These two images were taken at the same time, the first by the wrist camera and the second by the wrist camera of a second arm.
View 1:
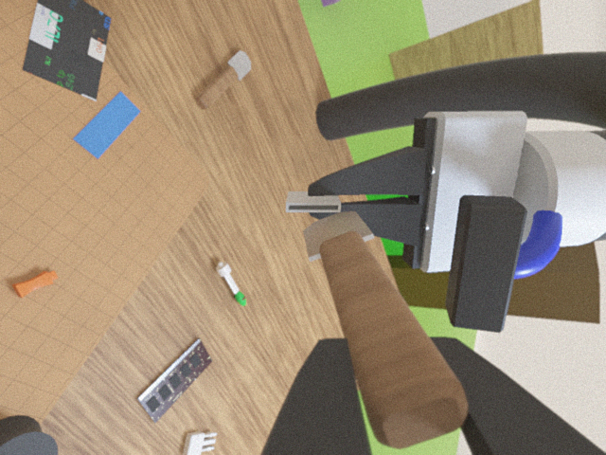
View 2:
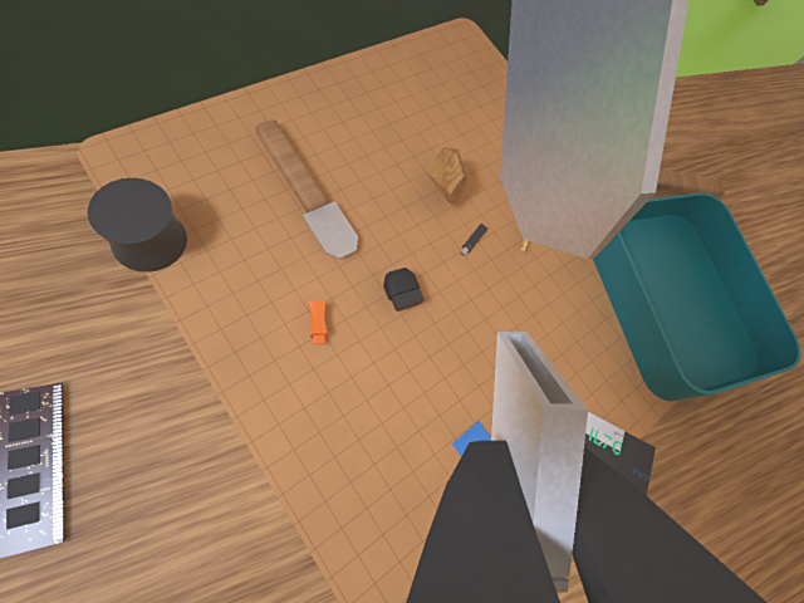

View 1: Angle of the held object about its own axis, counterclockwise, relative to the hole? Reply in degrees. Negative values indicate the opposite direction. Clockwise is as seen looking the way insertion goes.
20.5
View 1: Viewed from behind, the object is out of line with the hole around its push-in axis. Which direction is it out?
Counterclockwise
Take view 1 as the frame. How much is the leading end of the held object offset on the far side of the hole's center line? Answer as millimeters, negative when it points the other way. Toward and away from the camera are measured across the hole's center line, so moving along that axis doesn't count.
1.3
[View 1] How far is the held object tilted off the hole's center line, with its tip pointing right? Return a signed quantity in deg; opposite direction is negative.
-3.9
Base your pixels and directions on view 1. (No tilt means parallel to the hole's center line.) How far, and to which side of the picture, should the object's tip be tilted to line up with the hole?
3.9° to the right
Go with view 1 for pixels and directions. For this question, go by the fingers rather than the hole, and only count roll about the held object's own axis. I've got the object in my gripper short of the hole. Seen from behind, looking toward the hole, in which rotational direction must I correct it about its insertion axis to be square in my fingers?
Clockwise
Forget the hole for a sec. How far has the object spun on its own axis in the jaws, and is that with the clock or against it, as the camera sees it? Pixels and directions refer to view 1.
20.5 degrees against the clock
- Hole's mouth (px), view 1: x=313, y=207
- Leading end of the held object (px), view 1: x=327, y=217
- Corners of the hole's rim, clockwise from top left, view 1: x=288, y=205, x=338, y=205, x=338, y=210, x=288, y=210
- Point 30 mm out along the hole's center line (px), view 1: x=315, y=224
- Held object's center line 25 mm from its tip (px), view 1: x=335, y=234
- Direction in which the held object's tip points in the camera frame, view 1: [-0.07, -0.30, 0.95]
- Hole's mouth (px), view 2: x=533, y=362
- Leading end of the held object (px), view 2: x=555, y=247
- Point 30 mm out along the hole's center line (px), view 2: x=549, y=157
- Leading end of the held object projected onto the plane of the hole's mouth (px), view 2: x=543, y=380
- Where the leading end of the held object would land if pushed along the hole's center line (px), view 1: x=325, y=208
